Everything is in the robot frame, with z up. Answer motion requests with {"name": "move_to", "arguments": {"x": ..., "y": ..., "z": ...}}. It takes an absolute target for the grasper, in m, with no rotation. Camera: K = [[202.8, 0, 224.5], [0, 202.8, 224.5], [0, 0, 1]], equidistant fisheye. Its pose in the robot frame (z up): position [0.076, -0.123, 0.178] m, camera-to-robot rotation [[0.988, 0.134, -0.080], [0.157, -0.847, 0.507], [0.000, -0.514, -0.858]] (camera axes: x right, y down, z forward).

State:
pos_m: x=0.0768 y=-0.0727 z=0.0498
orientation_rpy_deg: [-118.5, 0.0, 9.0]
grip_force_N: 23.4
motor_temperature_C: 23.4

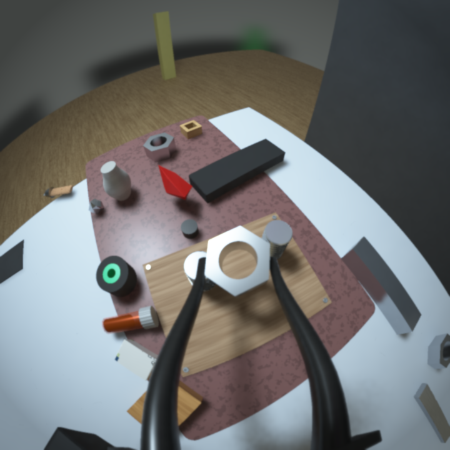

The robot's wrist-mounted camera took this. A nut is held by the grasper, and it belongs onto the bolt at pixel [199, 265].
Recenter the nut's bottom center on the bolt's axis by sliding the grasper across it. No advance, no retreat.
{"name": "move_to", "arguments": {"x": 0.0482, "y": -0.0754, "z": 0.0498}}
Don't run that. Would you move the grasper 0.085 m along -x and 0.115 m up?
{"name": "move_to", "arguments": {"x": -0.0082, "y": -0.0727, "z": 0.1648}}
